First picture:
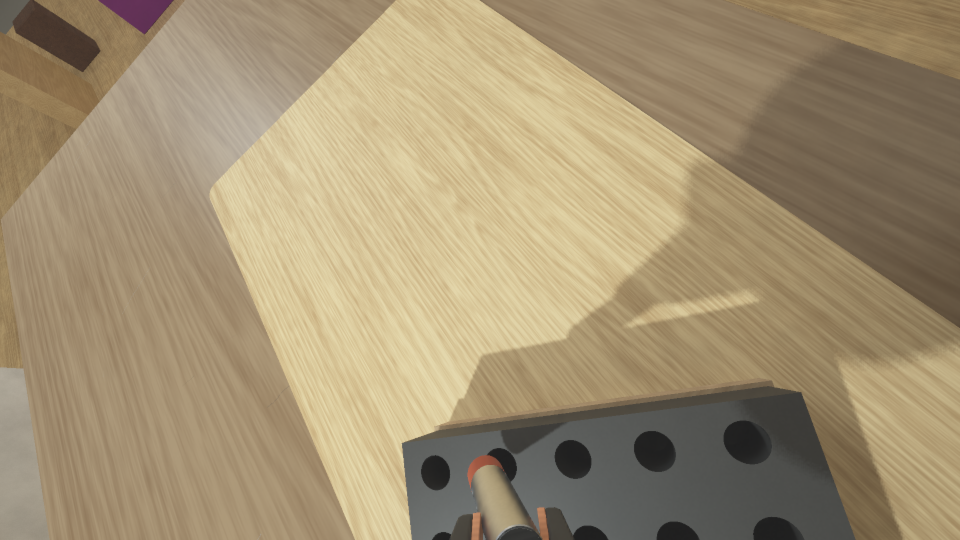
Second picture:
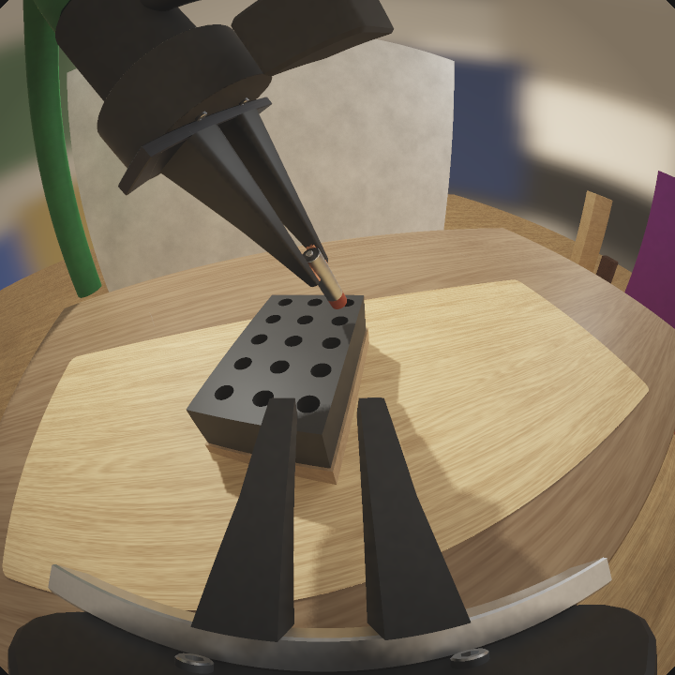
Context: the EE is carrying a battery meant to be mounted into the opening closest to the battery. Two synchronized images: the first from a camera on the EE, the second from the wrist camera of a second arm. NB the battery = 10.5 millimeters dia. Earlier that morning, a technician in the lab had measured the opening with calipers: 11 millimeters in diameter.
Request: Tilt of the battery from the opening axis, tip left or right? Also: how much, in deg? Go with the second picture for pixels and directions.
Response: 16° right

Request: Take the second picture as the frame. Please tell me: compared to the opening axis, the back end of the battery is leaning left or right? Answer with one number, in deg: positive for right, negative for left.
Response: -16

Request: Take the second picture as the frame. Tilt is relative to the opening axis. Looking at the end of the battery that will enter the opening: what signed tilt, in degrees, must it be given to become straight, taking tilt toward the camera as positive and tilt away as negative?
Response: 24°
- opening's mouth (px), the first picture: (500, 466)
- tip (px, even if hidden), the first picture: (485, 473)
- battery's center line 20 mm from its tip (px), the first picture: (497, 502)
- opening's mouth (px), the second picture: (339, 320)
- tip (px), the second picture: (339, 302)
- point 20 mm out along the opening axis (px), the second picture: (336, 293)
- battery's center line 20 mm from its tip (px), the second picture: (327, 282)
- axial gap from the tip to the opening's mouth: 13 mm
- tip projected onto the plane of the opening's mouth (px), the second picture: (341, 320)
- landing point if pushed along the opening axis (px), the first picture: (498, 463)
